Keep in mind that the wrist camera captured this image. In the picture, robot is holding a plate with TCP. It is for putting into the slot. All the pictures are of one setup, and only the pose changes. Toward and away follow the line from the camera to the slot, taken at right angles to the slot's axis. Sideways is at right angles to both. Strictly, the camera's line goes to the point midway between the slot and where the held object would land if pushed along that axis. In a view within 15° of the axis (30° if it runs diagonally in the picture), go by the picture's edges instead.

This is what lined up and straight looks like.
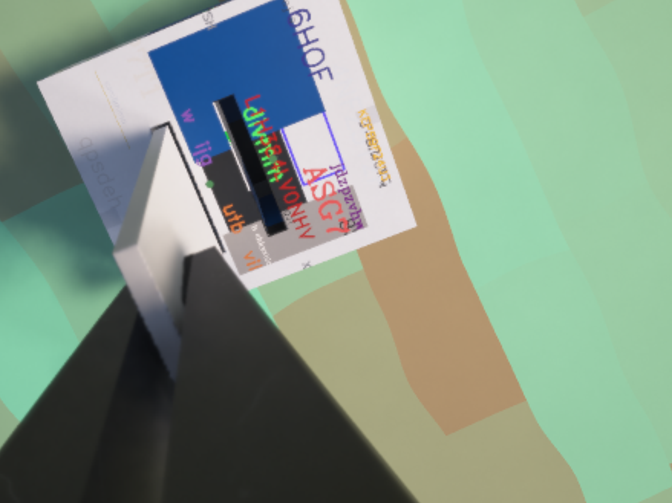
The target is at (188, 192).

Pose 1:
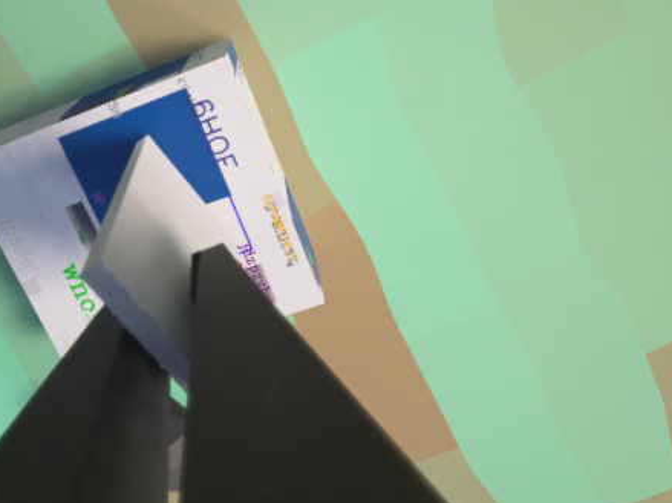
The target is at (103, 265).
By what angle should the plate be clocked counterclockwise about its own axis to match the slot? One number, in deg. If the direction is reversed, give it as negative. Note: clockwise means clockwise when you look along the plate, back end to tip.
-16.1

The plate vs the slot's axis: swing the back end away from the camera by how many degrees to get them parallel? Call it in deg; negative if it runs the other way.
5.1

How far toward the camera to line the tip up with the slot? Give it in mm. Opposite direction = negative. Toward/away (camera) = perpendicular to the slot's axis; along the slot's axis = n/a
-28

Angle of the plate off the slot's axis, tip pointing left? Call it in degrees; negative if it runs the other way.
2.4
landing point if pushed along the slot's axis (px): (187, 192)

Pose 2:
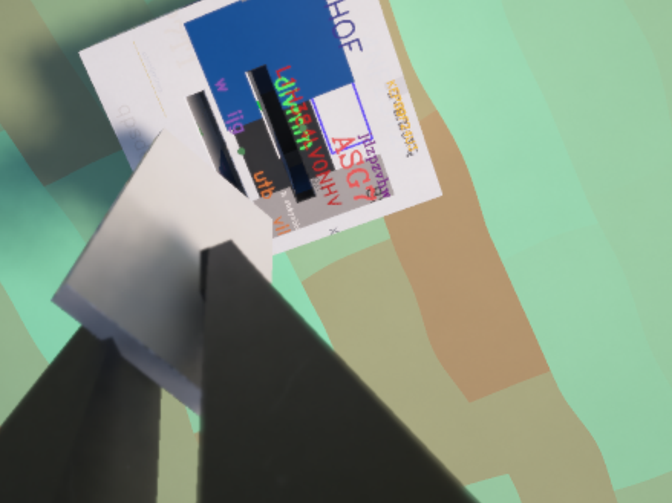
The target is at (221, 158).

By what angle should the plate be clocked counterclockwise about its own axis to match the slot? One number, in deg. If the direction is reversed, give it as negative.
-27.0

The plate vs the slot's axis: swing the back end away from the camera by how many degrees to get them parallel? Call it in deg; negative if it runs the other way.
-2.2

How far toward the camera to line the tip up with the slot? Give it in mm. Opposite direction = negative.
2

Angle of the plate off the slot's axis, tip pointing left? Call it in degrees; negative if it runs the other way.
-3.0
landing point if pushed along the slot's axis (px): (215, 167)
